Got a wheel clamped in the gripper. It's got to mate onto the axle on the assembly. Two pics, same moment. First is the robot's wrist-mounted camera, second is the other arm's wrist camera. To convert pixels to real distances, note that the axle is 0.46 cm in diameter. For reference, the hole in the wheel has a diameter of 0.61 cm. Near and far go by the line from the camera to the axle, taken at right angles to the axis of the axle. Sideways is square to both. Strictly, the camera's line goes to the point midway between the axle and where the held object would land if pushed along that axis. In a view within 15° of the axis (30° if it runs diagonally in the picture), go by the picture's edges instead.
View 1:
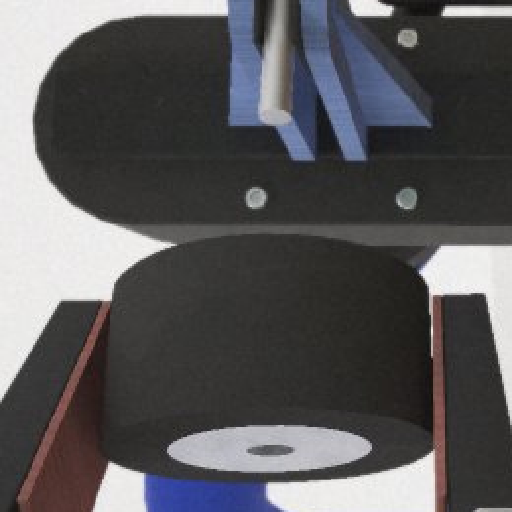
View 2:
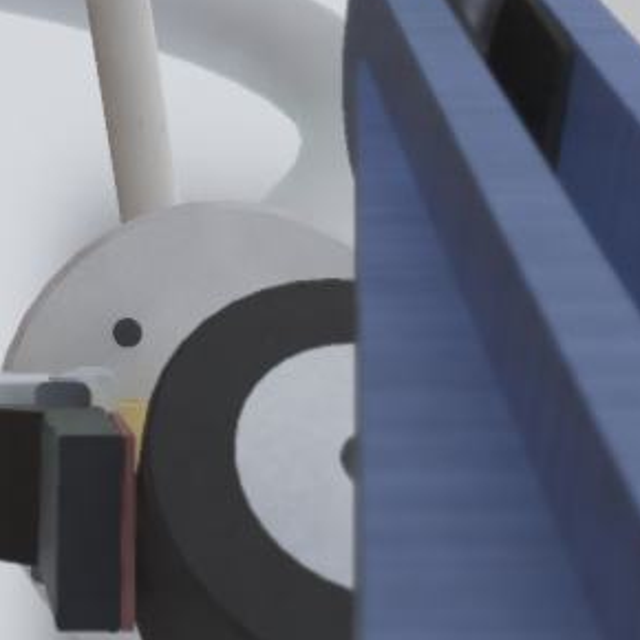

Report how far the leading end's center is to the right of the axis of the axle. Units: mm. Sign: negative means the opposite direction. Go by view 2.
3.0
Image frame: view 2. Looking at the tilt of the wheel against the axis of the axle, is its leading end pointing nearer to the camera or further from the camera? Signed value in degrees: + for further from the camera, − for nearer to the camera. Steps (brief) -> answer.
Leading end at (373, 461)
20 mm back along its center line: (336, 566)
If it were straight, that would be at (341, 563)
The difference has a component of 5.0 px nearer to the camera
At about 9.22 px/mm, that's 5.0 / 9.22 = 0.5 mm
Its tail end leans asin(0.5 / 20) = 1° that way, so its leading end points further from the camera
Final answer: 1
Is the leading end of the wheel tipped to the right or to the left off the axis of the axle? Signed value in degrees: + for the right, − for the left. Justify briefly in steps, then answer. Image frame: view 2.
Leading end at (373, 461)
20 mm back along its center line: (336, 566)
If it were straight, that would be at (341, 563)
The difference has a component of 4.4 px to the left
At about 10.4 px/mm, that's 4.4 / 10.4 = 0.4 mm
Its tail end leans asin(0.4 / 20) = 1° that way, so its leading end points to the right
Final answer: 1
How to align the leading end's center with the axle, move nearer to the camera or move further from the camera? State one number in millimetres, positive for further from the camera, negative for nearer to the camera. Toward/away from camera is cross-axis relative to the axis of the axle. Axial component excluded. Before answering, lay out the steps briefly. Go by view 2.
View 2: leading end at (373, 461), axle at (402, 234)
View 1: leading end at (274, 292), axle at (275, 117)
Let g be the gap along the axis, d the offset away from view 2's camera, and s the offset to the right in view 2
s ≈ 3.0 mm
In view 2 it looks 20.5 mm out along the axis: 0.64 g - 0.77 d + 0.01 s = 20.5
In view 1 it looks 23.8 mm out along the axis: 0.87 g - 0.43 d + 0.26 s = 23.8
Solving: g = 22.6 mm, d = -7.8 mm
Final answer: 7.8
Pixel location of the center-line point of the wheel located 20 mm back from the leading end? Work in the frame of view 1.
(271, 440)
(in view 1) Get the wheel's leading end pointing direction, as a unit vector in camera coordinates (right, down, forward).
[-0.04, -0.89, 0.45]
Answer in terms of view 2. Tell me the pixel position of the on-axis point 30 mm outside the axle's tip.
(350, 423)
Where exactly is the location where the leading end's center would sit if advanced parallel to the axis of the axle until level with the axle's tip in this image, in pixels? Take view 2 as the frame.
(418, 315)
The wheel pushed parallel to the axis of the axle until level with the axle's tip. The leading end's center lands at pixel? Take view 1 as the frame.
(282, 145)
